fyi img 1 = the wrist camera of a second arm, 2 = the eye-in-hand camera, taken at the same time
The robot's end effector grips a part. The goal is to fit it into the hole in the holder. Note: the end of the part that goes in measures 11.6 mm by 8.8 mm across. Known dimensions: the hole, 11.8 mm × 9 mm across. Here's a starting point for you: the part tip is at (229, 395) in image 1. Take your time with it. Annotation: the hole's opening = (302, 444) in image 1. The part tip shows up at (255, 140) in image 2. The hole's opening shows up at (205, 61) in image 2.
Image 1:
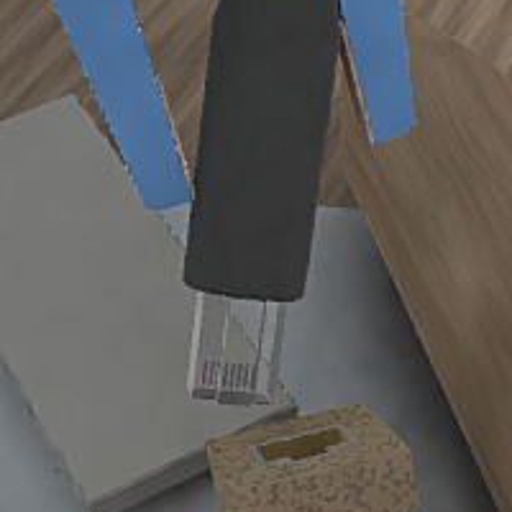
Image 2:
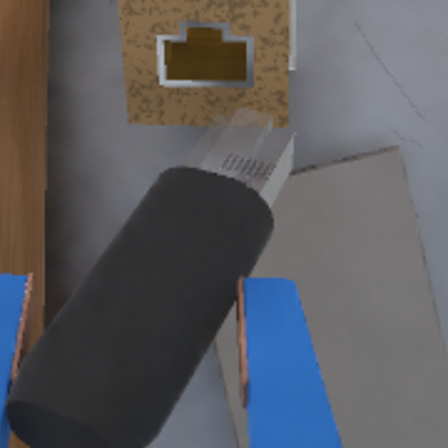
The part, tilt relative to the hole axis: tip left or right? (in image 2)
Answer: right

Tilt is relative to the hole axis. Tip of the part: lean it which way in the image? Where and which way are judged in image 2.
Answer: Left

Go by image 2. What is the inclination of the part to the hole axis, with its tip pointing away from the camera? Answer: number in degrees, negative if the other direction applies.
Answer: -2

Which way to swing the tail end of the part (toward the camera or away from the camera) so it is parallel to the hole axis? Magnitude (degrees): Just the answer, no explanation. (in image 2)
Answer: toward, 2°

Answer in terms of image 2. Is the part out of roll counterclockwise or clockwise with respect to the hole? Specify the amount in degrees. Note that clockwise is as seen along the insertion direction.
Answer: clockwise, 2°

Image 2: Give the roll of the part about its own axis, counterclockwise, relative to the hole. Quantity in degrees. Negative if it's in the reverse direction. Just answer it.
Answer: -2

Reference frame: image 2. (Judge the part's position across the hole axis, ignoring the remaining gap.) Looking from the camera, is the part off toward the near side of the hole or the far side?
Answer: Far side

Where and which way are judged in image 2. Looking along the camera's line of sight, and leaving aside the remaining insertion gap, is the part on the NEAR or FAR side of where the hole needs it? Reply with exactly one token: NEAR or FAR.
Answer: FAR

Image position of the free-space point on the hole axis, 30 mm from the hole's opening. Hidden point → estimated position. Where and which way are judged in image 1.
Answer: (260, 231)

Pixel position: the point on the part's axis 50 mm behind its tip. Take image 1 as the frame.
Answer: (276, 28)

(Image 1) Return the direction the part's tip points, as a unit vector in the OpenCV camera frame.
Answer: [-0.14, 0.95, 0.27]

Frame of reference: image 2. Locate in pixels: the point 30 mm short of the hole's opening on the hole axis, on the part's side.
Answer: (186, 199)

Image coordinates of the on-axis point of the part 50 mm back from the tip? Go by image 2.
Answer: (88, 399)

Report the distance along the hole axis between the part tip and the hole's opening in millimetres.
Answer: 6.4 mm

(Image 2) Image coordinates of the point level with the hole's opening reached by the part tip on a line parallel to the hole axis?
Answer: (256, 113)

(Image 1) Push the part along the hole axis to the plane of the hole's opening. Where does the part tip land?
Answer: (238, 438)

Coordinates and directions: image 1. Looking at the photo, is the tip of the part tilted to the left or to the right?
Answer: To the left.
